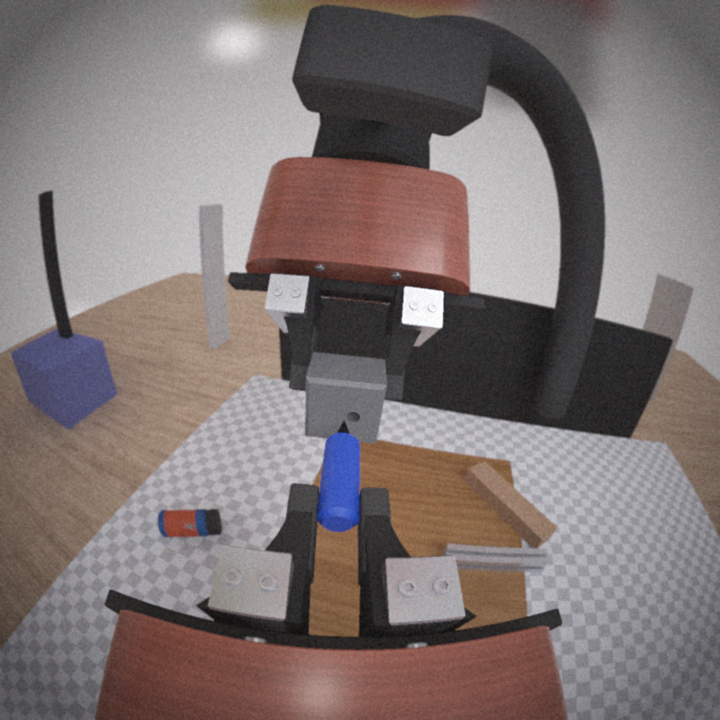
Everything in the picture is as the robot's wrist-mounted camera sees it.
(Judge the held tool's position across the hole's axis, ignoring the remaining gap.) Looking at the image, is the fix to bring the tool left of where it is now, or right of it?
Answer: The fix is to bring it right.
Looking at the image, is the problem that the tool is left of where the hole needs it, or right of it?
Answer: It's left of it.
